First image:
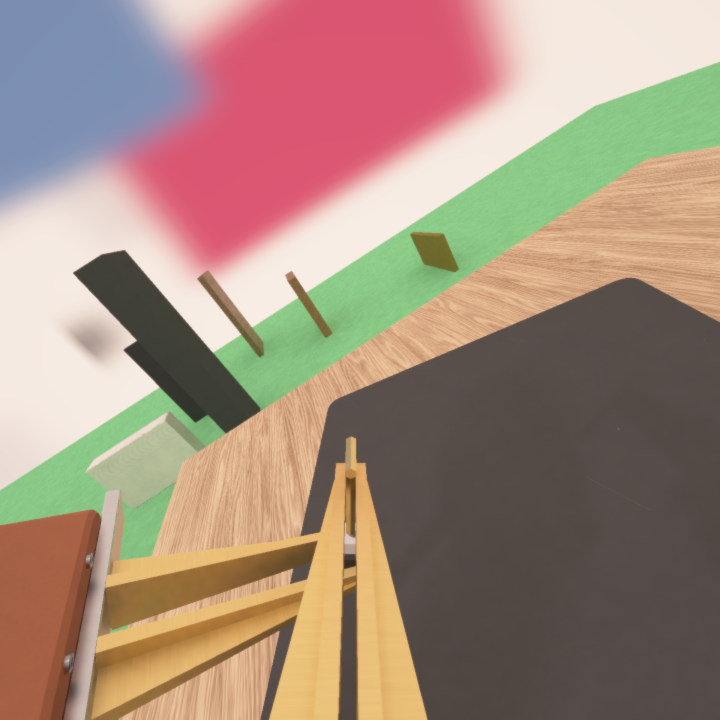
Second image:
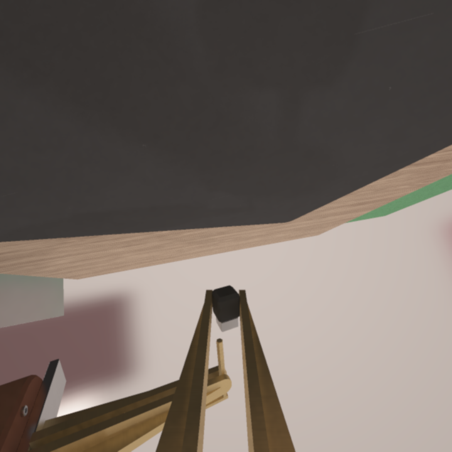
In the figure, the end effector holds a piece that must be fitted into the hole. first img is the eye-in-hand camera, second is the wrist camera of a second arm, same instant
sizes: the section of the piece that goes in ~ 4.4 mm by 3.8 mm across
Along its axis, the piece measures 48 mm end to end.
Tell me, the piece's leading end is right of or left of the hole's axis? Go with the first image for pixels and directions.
Left
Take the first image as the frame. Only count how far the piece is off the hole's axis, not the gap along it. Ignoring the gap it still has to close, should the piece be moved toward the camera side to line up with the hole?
No
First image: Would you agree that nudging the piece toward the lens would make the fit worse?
Yes
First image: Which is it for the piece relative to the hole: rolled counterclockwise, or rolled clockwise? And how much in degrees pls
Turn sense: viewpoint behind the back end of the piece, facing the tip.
Hard to tell from this view: somewhere between 16° clockwise and 14° counterclockwise. I'd look again from closer, or from another side.
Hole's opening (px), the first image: [353, 533]
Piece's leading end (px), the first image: [350, 531]
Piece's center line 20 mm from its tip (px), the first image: [350, 496]
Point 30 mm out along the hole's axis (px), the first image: [355, 482]
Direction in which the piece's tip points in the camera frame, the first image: [-0.02, 0.92, 0.40]
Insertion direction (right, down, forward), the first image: [-0.03, 0.92, 0.40]
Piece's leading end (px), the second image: [219, 340]
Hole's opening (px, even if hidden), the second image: [227, 323]
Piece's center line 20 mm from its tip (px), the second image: [221, 365]
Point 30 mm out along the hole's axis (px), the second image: [229, 360]
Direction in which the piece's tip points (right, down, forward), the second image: [-0.06, -0.96, -0.27]
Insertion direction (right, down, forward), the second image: [-0.06, -0.96, -0.28]
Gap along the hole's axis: 9 mm
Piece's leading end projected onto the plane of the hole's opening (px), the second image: [218, 329]
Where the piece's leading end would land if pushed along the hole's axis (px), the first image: [349, 545]
